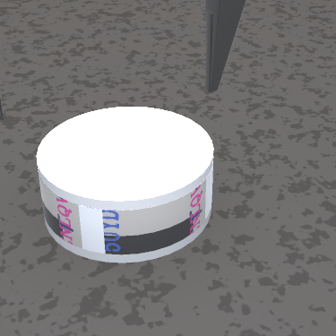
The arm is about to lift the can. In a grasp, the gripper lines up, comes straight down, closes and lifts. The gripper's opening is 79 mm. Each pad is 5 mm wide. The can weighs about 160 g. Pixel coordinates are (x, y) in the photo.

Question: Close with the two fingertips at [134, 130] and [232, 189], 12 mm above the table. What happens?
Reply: It slips out as the fingers close.
